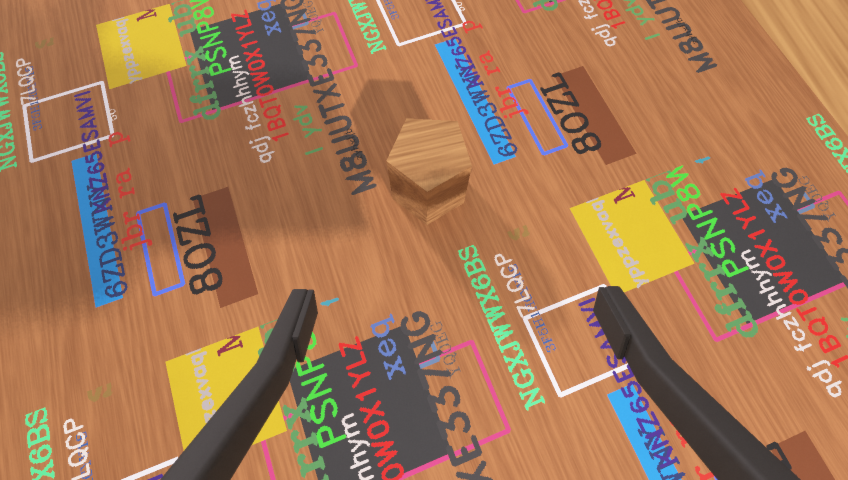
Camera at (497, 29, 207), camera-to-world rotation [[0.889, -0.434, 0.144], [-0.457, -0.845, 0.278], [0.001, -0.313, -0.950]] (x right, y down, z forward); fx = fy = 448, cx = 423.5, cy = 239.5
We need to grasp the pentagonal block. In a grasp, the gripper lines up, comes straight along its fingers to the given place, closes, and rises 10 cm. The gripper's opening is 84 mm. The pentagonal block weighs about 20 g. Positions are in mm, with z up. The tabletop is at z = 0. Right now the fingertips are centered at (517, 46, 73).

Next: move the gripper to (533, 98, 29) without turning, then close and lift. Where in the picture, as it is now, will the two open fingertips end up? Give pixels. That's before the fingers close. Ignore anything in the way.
(326, 196) and (521, 195)

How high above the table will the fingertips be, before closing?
29 mm

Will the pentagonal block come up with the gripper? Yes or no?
No
